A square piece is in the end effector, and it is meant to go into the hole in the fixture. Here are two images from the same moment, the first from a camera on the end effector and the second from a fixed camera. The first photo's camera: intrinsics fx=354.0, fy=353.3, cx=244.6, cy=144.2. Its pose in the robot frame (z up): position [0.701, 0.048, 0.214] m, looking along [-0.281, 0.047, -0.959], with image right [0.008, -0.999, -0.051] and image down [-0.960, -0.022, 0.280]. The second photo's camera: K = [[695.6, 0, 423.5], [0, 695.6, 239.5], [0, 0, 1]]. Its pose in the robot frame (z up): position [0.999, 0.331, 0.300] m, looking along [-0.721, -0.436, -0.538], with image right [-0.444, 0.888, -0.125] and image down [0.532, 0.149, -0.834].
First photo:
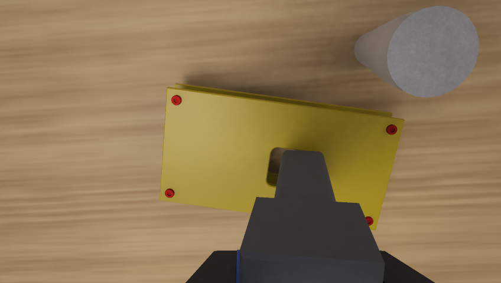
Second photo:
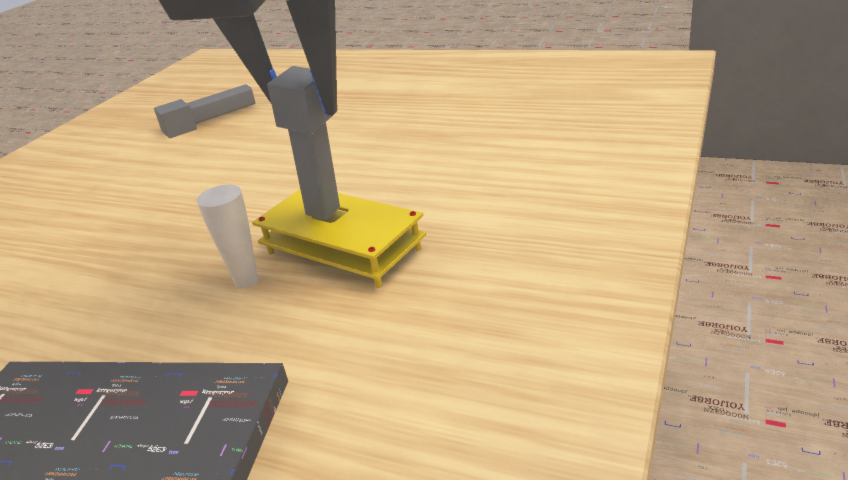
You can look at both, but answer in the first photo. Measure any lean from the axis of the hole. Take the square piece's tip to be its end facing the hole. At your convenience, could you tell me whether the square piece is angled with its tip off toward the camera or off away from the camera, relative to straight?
Away

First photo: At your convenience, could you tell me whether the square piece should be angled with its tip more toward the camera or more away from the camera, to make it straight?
Toward

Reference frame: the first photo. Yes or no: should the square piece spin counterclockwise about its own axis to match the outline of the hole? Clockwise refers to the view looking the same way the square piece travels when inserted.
no

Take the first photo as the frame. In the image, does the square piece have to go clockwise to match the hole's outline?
Yes.

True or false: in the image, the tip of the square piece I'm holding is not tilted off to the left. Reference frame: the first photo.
True

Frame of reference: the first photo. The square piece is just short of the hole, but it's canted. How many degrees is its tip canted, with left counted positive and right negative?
-4°

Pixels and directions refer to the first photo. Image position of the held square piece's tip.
(302, 170)

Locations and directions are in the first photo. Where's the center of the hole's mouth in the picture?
(289, 169)

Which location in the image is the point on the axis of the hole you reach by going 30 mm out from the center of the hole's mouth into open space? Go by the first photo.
(293, 193)

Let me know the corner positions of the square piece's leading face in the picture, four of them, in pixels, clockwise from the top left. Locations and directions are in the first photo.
(281, 149), (324, 151), (322, 191), (280, 188)

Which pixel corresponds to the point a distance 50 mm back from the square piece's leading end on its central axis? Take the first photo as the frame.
(303, 210)

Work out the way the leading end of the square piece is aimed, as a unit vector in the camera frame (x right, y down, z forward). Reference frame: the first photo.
[0.15, -0.23, 0.96]

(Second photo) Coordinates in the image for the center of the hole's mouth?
(330, 213)

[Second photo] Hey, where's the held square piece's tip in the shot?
(322, 209)

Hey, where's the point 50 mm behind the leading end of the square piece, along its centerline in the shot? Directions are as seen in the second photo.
(312, 153)

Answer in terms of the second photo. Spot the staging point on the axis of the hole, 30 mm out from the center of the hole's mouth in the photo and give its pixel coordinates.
(322, 178)

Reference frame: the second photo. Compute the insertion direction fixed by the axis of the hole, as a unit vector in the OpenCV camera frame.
[0.12, 0.83, 0.54]

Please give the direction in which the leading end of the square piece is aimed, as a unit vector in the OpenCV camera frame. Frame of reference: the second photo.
[0.06, 0.79, 0.61]

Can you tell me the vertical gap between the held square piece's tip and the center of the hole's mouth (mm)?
2.6 mm

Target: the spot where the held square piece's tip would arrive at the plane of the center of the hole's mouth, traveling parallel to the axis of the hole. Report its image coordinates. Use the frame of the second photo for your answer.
(323, 212)

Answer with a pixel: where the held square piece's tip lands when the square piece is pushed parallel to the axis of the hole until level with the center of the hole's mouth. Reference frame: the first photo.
(301, 168)

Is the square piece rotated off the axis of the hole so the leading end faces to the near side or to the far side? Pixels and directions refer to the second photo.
far side
